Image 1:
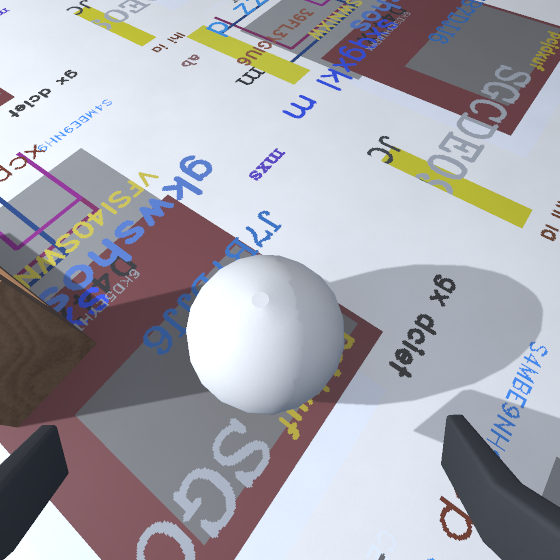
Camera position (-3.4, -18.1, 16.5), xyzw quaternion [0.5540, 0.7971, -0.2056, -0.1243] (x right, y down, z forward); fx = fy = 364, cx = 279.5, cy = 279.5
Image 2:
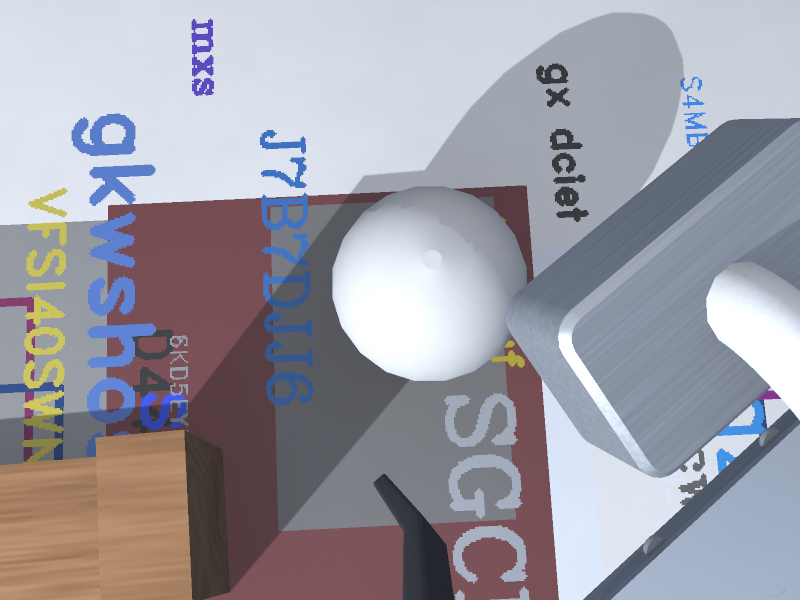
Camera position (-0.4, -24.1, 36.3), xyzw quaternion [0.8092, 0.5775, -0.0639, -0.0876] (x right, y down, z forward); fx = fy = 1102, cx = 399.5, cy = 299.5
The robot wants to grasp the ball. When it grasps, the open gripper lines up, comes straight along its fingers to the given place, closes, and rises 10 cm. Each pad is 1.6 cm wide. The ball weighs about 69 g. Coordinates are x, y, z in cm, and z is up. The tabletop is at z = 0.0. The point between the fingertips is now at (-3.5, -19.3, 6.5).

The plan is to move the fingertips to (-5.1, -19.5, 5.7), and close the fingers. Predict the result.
The fingers miss it, and close on air.

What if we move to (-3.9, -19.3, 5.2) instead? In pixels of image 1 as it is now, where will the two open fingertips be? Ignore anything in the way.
(93, 441) and (429, 433)

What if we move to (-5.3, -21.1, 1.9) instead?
(114, 392) and (358, 386)

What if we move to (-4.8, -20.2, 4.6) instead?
(96, 400) and (397, 392)

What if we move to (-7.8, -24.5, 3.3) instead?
(64, 297) and (298, 289)
